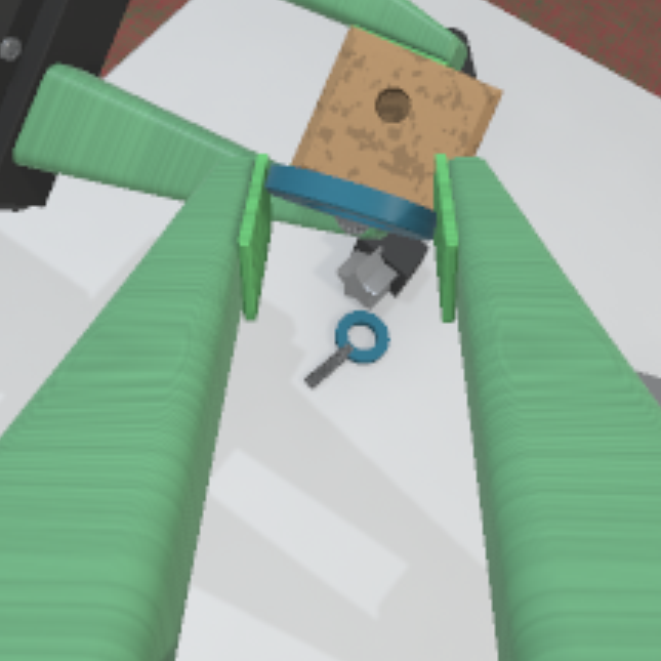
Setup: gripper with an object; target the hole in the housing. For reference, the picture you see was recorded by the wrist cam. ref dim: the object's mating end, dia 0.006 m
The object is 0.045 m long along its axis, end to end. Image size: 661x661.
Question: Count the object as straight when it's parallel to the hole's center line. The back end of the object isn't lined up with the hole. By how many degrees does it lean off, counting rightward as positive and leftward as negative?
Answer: +2°

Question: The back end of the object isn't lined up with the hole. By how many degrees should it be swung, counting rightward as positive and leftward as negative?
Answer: -2°

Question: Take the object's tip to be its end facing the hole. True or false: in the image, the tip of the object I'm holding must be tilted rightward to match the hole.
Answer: True

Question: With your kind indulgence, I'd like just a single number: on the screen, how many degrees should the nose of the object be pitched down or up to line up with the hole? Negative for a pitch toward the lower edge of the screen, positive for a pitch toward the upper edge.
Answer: +9°

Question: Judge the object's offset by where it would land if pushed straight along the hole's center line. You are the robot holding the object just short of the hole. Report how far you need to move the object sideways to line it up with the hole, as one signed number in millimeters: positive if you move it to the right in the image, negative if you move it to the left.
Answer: +6.2 mm

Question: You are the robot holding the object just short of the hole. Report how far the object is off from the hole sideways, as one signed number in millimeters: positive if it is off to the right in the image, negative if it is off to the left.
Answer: -6.2 mm

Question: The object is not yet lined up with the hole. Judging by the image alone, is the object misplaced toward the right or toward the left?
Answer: Toward the left

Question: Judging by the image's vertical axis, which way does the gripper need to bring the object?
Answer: Up

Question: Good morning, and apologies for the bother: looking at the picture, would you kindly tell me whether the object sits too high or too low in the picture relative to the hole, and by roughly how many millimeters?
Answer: Too low, by 19.6 mm

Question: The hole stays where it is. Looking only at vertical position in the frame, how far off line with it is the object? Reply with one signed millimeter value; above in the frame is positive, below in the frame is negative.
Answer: -19.6 mm
